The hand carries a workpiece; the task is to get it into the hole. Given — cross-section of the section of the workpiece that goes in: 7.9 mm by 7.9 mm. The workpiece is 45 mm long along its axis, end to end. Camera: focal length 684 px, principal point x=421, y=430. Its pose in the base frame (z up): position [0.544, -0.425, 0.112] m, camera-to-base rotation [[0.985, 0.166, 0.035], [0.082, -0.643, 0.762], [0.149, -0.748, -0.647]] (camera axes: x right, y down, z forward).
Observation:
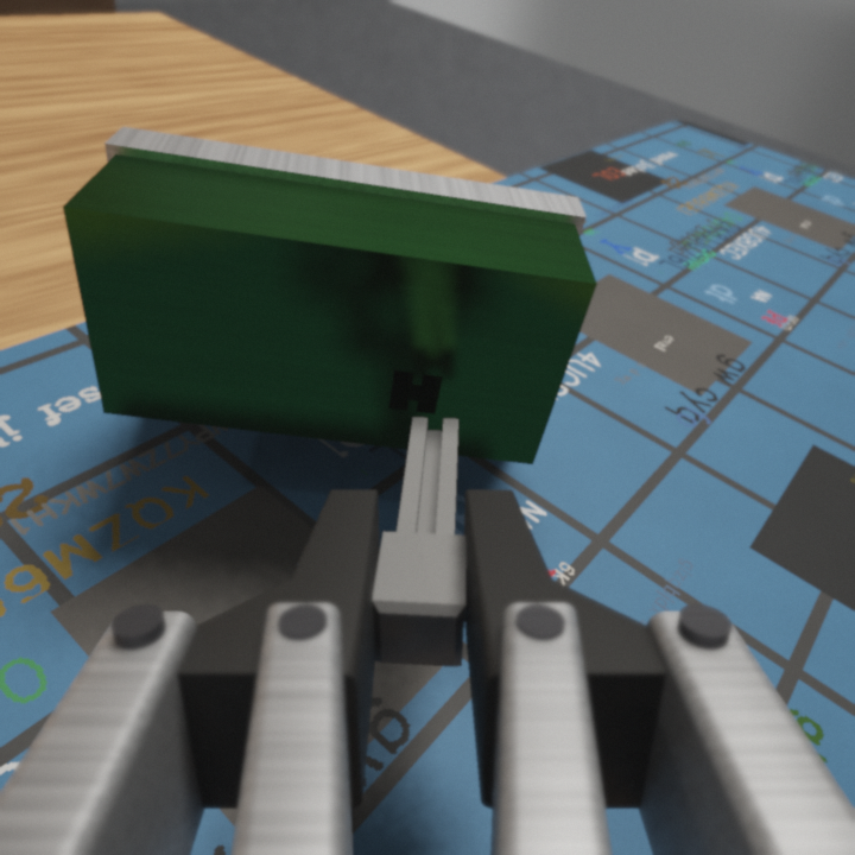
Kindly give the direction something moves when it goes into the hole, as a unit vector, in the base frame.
[-0.07, 1.00, 0.00]
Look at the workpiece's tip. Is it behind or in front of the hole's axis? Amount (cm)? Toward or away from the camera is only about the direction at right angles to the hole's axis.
Behind, 0.13 cm
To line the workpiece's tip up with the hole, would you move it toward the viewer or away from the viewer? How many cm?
Toward, 0.13 cm
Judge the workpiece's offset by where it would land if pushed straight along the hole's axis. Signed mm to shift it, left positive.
3.8 mm
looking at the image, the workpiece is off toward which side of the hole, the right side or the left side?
the right side
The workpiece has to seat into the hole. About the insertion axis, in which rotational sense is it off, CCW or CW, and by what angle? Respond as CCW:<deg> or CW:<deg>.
CCW:8.6
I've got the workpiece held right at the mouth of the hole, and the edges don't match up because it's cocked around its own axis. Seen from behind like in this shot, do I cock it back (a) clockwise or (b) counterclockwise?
a
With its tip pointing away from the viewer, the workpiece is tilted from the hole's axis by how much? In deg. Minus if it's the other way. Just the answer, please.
7.9
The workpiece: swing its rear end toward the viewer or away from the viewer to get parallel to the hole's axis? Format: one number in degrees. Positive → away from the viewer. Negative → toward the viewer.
7.9
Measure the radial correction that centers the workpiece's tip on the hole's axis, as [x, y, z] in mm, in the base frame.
[-3.9, -0.3, 0.8]
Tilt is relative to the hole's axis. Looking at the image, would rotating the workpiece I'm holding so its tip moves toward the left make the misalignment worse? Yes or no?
No
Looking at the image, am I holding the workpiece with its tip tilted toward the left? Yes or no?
No
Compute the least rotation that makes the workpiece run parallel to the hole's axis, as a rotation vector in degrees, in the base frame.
[7, 1, 4]
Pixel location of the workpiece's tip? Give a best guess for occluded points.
x=435, y=437
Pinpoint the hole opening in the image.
x=415, y=392
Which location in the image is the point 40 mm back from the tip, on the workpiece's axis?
x=420, y=608
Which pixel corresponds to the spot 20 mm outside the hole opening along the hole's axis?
x=412, y=466
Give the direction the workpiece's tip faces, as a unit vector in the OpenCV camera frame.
[0.06, -0.54, 0.84]
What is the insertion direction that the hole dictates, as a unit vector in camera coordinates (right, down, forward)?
[0.01, -0.65, 0.76]
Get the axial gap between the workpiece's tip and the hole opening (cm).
1.10 cm
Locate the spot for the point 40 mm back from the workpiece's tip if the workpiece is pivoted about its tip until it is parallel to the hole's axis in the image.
x=435, y=635
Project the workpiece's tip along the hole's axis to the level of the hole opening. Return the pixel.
x=435, y=398
